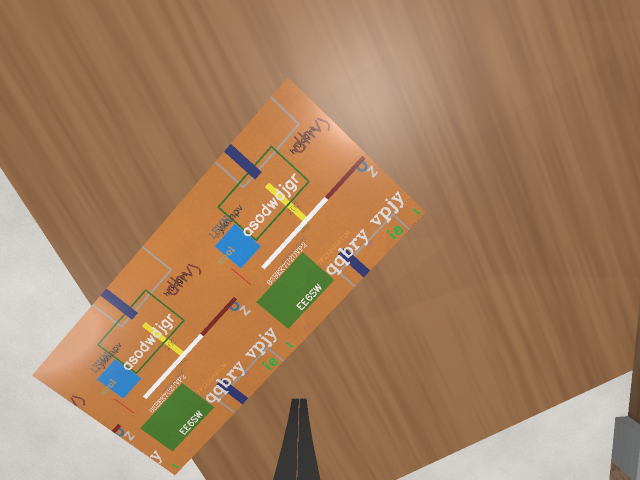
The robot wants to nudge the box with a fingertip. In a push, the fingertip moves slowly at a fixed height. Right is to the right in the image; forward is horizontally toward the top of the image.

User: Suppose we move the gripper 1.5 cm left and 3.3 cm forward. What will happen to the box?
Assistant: It slides along with almost no turn.
